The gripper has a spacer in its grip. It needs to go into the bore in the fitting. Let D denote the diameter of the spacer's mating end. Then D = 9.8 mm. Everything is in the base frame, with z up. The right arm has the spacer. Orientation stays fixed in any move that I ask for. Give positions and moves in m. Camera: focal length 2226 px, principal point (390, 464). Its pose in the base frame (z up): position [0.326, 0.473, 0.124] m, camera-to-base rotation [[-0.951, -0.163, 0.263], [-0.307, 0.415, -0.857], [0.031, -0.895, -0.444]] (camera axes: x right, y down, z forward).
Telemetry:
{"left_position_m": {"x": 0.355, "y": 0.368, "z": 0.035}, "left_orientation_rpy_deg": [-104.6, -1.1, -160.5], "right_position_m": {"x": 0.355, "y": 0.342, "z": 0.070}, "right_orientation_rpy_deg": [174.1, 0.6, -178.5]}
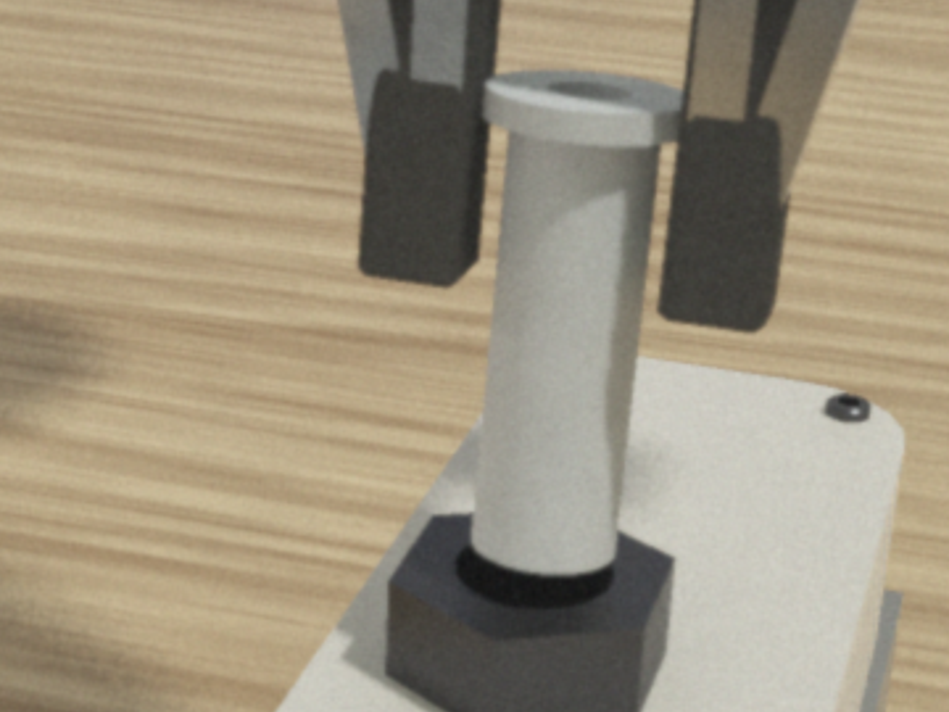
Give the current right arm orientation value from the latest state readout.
[174.1, 0.6, -178.5]
